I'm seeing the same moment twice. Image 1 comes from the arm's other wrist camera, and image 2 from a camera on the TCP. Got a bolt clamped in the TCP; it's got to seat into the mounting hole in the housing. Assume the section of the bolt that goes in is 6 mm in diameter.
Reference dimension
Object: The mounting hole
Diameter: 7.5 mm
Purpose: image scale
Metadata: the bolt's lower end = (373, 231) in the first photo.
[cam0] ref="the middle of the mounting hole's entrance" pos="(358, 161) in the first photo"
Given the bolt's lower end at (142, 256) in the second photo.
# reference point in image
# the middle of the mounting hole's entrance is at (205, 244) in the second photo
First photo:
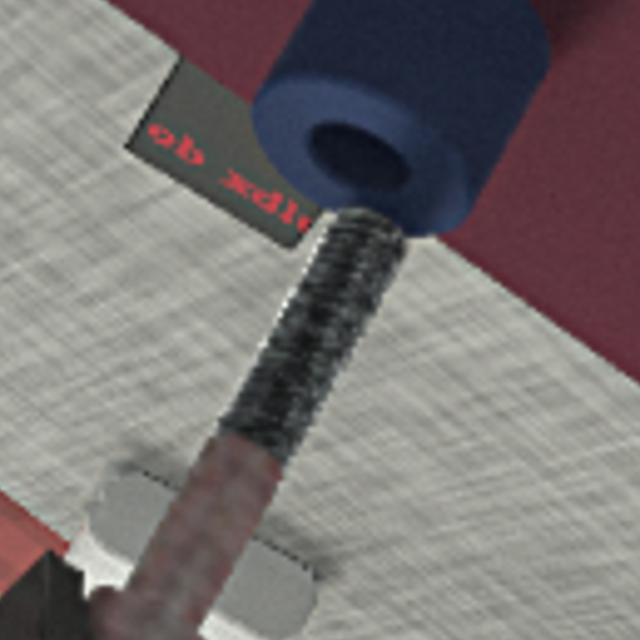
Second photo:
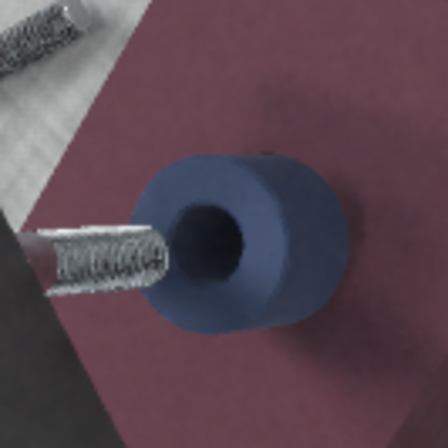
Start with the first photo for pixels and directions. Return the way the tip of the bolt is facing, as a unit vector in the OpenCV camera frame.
[0.47, -0.80, 0.38]
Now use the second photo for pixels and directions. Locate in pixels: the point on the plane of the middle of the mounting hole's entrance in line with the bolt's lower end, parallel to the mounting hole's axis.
(149, 255)
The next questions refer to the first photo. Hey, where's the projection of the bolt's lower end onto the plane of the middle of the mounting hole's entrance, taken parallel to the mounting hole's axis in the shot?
(381, 217)
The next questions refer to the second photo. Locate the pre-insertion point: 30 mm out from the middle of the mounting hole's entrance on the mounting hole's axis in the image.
(38, 255)
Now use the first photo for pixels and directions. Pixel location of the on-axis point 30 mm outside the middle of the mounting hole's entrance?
(159, 509)
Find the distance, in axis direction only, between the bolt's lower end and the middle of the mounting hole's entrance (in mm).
1.3
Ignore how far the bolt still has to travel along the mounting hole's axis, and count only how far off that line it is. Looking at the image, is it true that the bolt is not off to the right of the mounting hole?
No
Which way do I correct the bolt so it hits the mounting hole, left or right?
left
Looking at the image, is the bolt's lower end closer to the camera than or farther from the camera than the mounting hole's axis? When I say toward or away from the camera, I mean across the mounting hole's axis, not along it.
Farther
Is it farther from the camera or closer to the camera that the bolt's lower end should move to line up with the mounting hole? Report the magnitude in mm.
5.1 mm closer
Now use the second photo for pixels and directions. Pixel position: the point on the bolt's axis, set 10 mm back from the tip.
(89, 260)
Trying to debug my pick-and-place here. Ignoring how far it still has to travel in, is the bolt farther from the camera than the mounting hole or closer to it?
Farther
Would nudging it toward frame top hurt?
No
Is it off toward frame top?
No
